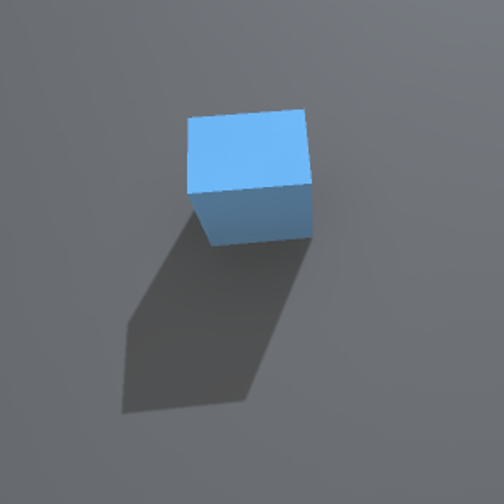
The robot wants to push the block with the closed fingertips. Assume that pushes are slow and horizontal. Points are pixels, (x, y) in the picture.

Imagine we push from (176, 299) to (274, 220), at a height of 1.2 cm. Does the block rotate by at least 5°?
Yes.
